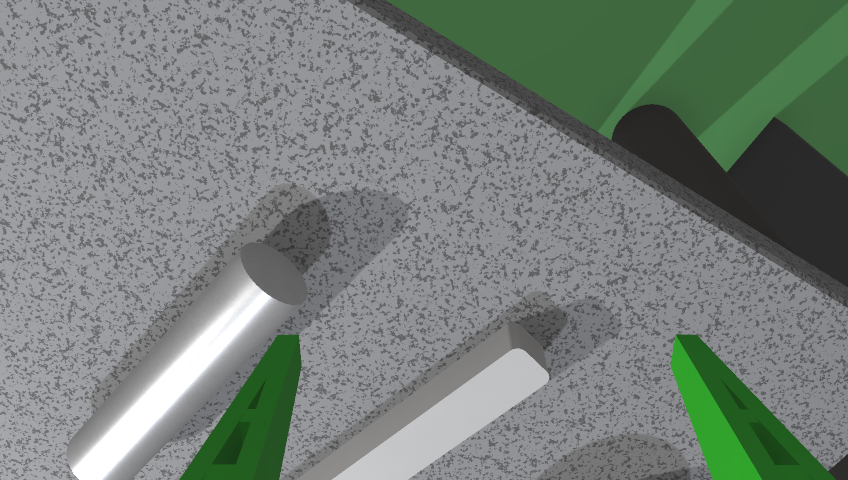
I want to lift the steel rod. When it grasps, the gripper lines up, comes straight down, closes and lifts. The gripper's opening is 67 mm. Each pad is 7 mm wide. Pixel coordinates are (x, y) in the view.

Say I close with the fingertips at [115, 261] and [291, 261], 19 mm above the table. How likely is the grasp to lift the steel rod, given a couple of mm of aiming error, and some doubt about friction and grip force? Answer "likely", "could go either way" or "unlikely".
unlikely
